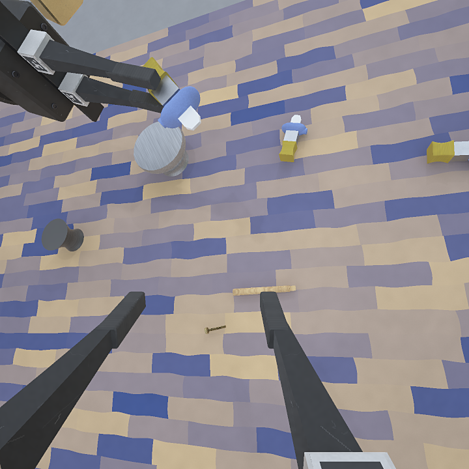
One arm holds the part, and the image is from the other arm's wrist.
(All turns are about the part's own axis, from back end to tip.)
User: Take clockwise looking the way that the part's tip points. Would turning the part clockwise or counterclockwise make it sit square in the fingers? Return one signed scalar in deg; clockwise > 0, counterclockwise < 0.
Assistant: -8
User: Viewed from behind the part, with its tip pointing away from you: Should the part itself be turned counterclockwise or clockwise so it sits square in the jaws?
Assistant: counterclockwise
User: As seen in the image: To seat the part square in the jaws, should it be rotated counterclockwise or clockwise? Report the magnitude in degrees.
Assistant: clockwise, 8°
